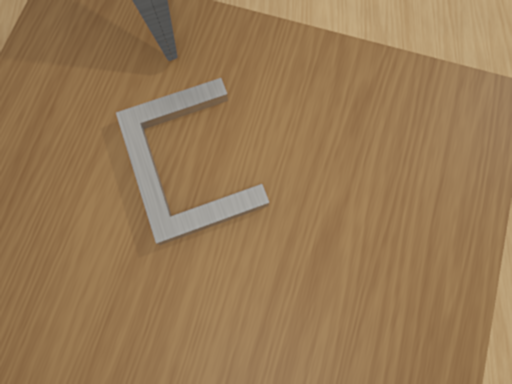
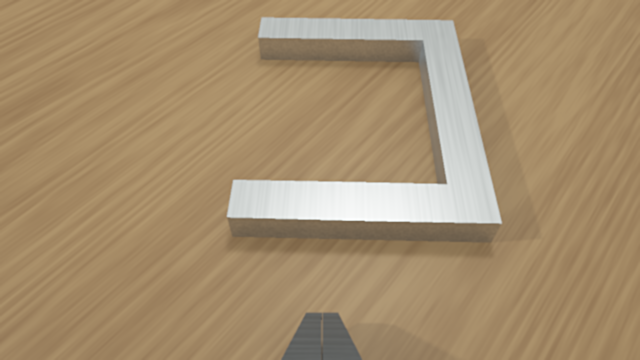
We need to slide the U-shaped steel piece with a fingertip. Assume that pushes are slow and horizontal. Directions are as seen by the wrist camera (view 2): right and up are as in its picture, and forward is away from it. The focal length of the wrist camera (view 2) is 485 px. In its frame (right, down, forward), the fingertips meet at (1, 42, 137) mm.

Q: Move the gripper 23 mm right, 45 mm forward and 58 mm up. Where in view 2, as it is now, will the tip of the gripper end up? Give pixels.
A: (381, 135)

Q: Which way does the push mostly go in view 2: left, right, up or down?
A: up

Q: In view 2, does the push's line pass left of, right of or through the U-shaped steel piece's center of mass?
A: Through it

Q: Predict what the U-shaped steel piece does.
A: It slides along with almost no turn.

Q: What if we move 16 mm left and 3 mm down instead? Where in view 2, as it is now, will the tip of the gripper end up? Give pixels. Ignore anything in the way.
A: (265, 337)

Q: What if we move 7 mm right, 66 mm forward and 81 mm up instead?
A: (337, 87)

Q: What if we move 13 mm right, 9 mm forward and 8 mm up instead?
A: (364, 292)
